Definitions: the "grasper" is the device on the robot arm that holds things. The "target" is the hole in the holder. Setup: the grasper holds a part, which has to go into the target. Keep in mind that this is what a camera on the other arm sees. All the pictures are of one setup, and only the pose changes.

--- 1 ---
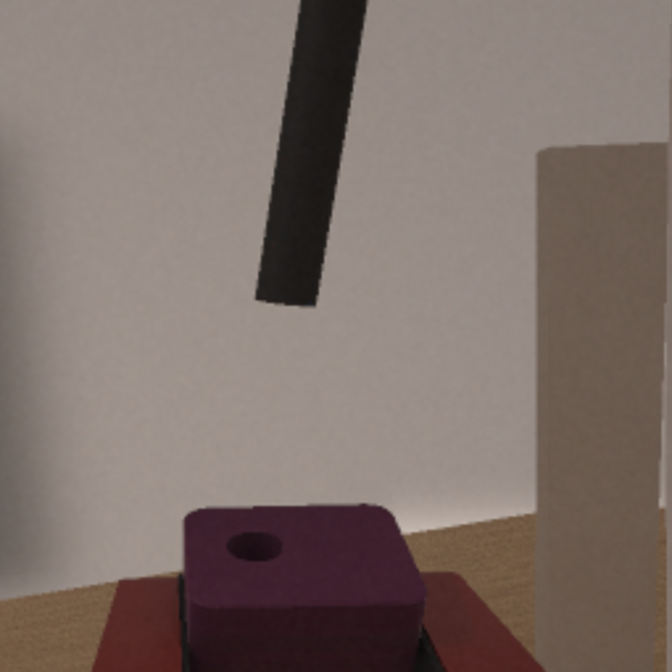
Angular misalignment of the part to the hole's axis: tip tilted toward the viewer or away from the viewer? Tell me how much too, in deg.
toward, 21.1 degrees
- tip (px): (285, 302)
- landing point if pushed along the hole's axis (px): (271, 531)
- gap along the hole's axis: 0.026 m

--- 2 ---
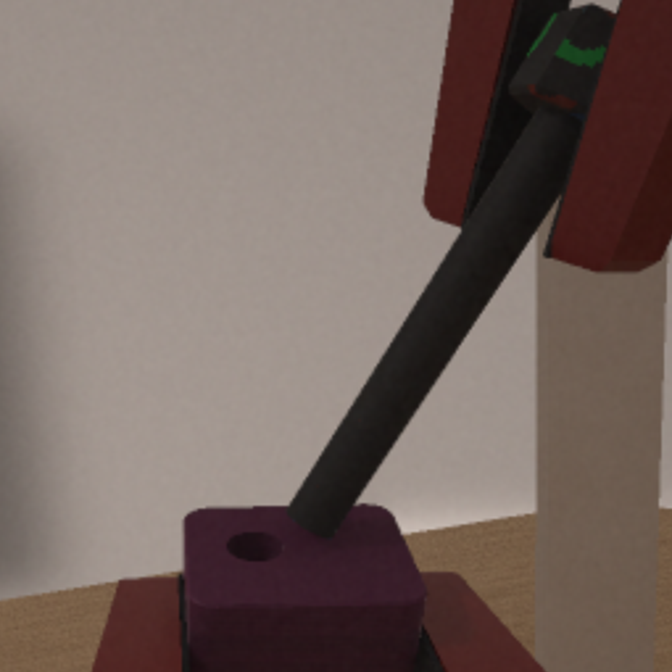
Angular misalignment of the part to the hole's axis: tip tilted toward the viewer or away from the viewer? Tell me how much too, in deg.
toward, 12.2 degrees
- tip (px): (309, 523)
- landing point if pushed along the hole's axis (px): (308, 535)
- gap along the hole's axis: 0.002 m

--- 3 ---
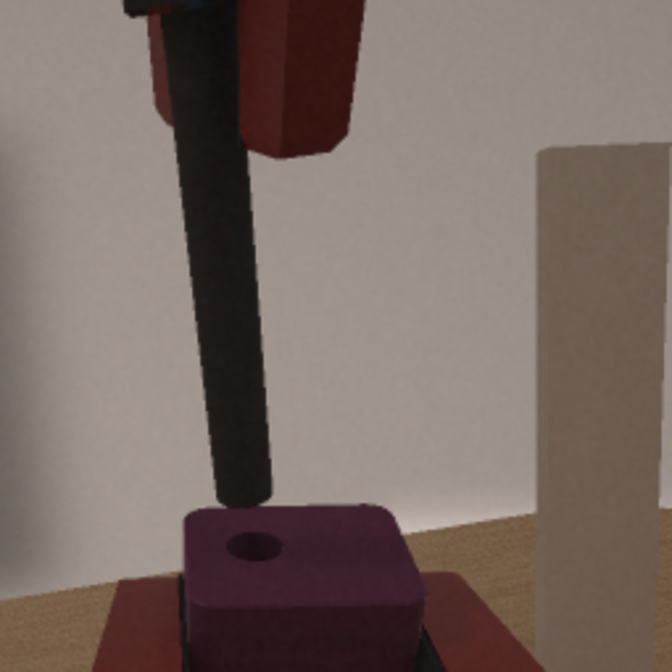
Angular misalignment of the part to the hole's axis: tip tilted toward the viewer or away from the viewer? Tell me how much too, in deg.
away, 2.7 degrees
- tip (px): (244, 493)
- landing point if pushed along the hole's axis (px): (242, 551)
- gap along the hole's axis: 0.007 m

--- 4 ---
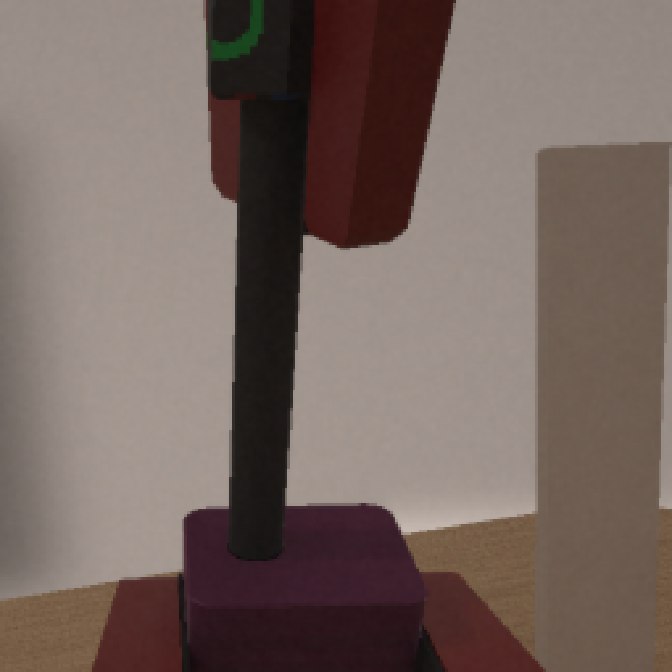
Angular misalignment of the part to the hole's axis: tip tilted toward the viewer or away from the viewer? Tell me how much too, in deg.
0.0 degrees
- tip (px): (255, 545)
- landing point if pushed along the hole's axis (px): (255, 546)
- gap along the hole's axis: 0.000 m

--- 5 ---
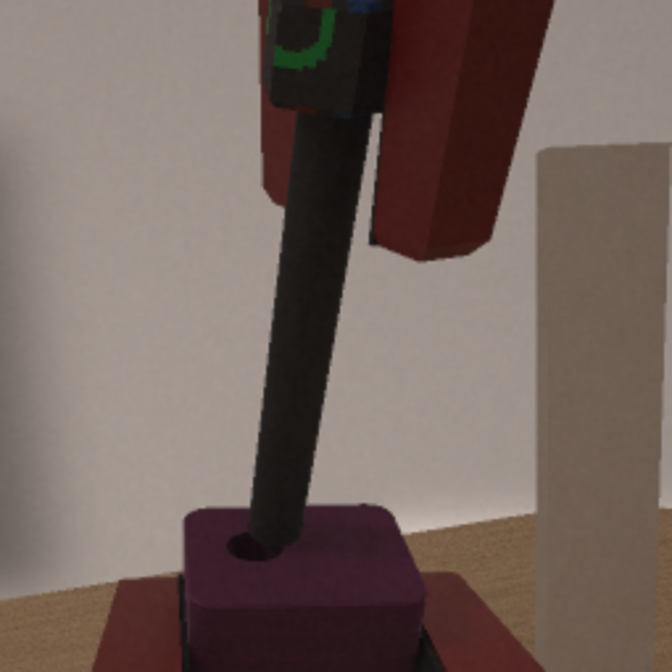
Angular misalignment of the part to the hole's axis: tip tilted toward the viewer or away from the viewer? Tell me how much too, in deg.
away, 9.2 degrees
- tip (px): (274, 528)
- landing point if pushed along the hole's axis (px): (274, 535)
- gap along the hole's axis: 0.001 m

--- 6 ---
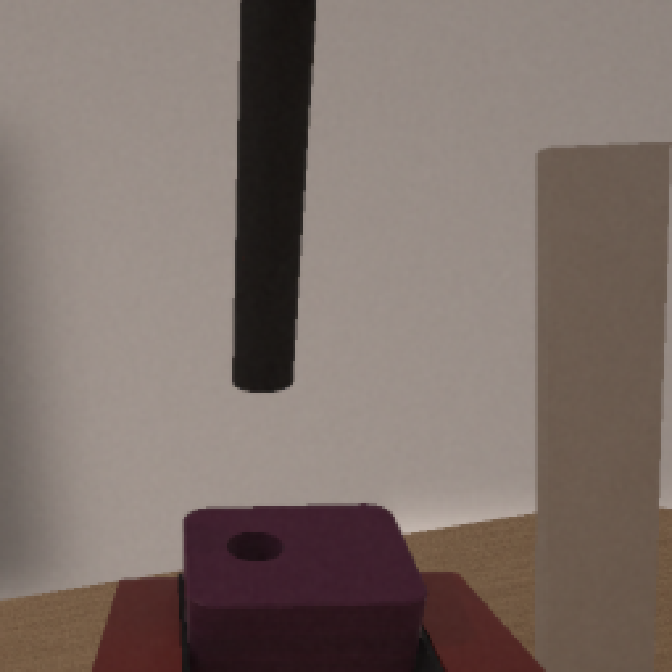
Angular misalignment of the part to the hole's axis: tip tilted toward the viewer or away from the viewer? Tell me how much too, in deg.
away, 0.2 degrees
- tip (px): (262, 381)
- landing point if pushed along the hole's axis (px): (254, 546)
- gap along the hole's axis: 0.019 m

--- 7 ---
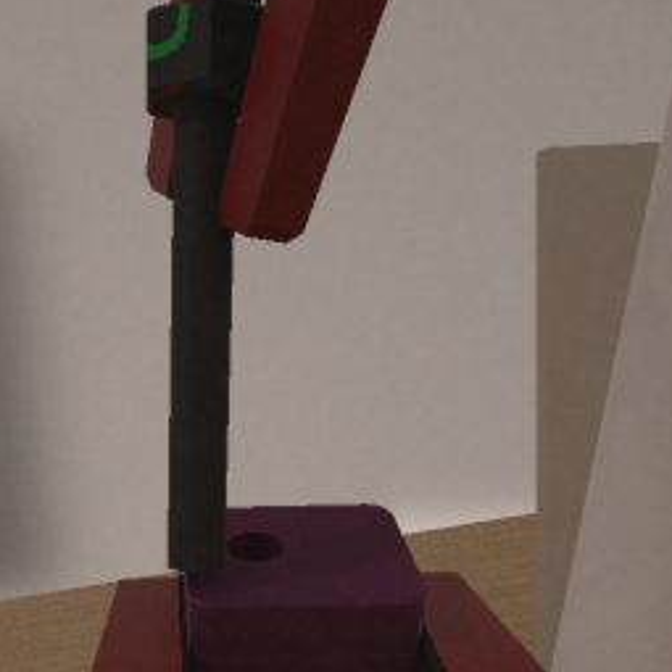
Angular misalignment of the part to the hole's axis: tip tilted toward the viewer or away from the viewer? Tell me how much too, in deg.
toward, 22.0 degrees
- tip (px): (195, 567)
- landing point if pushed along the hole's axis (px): (195, 579)
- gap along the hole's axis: 0.002 m
